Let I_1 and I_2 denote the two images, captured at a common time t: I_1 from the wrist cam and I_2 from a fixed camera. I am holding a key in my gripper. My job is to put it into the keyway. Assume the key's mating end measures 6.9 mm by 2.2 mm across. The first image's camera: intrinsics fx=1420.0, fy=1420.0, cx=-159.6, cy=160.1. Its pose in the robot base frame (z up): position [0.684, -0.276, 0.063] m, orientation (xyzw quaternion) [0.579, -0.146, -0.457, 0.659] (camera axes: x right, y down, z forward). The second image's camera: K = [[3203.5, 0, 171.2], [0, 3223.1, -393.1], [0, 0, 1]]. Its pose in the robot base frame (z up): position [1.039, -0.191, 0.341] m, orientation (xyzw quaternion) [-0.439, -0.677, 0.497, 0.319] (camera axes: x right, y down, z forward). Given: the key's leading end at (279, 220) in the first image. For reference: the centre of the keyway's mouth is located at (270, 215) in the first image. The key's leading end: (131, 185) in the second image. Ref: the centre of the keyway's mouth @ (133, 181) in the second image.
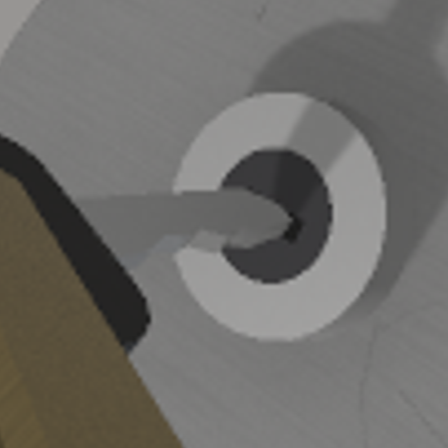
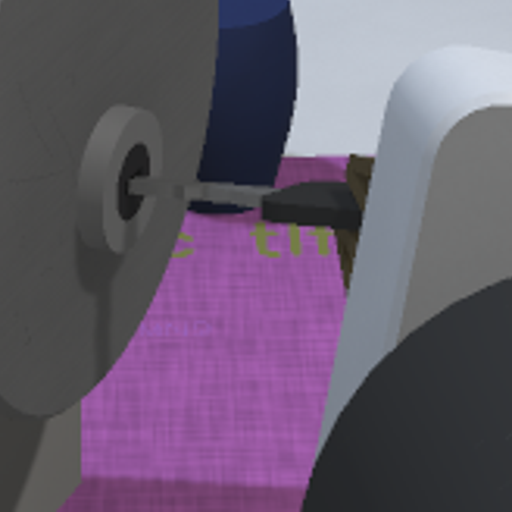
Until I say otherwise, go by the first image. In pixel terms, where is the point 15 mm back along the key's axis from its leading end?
(173, 229)
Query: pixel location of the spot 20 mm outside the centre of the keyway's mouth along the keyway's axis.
(135, 200)
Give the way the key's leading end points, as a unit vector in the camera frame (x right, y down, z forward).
[0.80, -0.03, 0.60]
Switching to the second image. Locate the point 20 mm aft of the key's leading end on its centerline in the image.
(242, 195)
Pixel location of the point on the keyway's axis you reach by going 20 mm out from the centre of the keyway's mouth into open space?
(245, 205)
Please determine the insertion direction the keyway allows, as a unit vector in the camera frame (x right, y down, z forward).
[-0.91, -0.12, 0.39]
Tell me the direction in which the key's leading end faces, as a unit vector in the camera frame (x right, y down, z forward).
[-0.90, 0.00, 0.43]
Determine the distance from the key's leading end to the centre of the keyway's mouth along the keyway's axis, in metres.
0.0003
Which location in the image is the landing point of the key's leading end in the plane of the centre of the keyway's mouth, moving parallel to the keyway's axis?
(129, 185)
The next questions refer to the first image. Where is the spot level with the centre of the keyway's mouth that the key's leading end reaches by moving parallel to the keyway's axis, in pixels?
(281, 220)
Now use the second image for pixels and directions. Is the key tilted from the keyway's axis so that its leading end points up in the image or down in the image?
Down
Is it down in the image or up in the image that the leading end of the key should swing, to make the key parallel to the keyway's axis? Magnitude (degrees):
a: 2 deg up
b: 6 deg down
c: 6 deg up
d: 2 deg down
c
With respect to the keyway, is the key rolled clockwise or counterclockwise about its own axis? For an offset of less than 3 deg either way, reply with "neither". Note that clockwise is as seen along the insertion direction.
Clockwise
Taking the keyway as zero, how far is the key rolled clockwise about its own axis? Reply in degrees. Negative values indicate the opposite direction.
17
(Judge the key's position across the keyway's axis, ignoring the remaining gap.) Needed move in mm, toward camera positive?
-1.1 mm
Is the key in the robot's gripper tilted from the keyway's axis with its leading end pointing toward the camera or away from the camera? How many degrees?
4 deg away
